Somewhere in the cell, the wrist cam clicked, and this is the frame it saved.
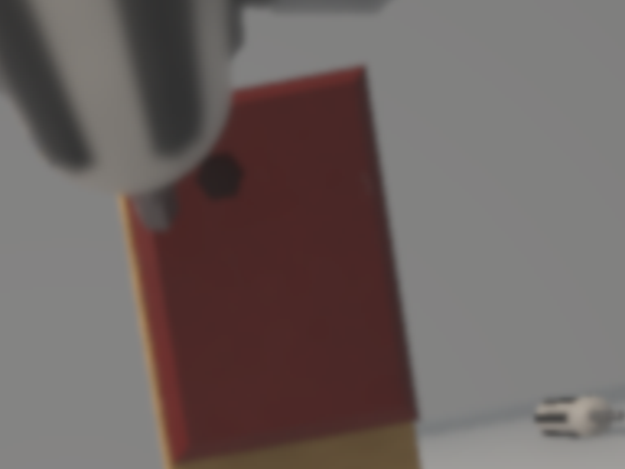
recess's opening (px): (220, 176)
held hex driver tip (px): (157, 210)
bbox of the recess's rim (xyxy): [195, 151, 245, 200]
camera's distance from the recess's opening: 13.4 cm

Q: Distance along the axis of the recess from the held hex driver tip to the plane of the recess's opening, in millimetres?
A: Hard to tell when looking along the axis: probably 1 to 15 mm. A look from the side would settle it.

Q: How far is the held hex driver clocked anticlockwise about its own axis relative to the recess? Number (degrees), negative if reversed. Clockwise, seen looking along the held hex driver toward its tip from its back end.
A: -11

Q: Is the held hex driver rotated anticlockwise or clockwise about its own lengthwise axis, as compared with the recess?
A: clockwise

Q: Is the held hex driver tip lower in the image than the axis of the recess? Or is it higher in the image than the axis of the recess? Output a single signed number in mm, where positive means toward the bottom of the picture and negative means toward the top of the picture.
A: 3.5

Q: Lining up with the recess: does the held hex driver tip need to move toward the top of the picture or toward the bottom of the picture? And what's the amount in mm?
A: up, 3.5 mm

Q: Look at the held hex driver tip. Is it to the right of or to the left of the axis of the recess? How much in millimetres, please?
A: left, 5.5 mm

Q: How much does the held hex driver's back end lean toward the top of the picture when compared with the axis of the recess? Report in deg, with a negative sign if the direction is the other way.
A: 3

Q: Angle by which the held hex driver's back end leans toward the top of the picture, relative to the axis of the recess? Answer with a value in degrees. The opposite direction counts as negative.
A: 3
